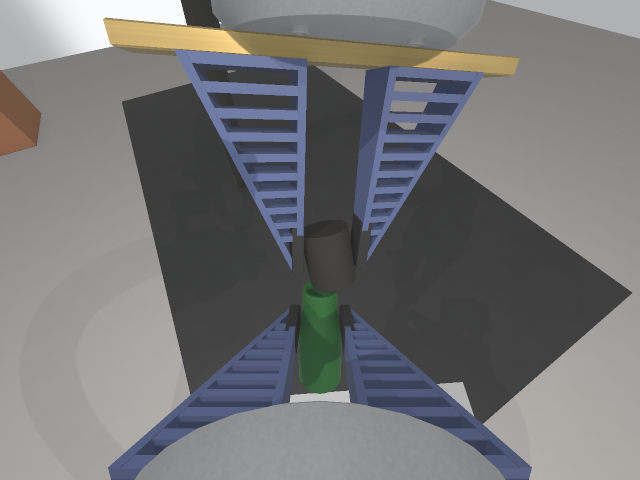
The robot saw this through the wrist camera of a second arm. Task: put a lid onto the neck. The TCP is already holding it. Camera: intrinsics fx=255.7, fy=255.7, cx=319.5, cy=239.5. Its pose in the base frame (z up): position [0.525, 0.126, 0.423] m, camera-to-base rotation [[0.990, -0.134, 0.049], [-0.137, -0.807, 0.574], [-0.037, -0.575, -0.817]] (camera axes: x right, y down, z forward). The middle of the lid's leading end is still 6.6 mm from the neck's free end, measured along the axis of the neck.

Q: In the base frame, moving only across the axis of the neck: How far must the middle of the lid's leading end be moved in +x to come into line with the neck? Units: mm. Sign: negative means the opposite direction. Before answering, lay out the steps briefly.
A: Move right ≈ -7.1 mm, along [0.99, -0.16, -0.02]
Move away from the camera ≈ 1.9 mm, along [0.12, 0.81, -0.58]
x: -7.1 × 0.99 + 1.9 × 0.12 = -6.8 mm
Answer: -6.8
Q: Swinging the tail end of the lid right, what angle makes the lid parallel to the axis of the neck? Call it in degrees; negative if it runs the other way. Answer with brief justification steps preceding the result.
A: Leading end at (333, 279)
20 mm back along its center line: (326, 244)
If it were straight, that would be at (334, 243)
The difference has a component of 7.5 px left
At about 2.02 px/mm, that's 7.5 / 2.02 = 3.7 mm
Its tail end leans asin(3.7 / 20) = 11° that way, so its leading end points right
Answer: 11
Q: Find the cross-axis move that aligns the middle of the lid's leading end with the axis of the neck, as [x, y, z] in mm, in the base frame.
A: [-6.7, 2.7, -1.0]
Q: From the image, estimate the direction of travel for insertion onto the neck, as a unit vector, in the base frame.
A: [-0.11, -0.57, -0.82]
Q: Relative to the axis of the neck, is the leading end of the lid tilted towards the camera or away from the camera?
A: away
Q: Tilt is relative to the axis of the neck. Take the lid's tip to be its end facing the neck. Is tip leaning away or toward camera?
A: away
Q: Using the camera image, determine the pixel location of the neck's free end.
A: (319, 288)
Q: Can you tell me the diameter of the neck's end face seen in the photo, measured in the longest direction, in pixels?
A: 35
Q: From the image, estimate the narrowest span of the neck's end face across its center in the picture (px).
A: 18
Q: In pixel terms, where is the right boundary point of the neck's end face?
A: (337, 288)
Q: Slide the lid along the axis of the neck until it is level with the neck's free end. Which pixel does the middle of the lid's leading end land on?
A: (333, 290)
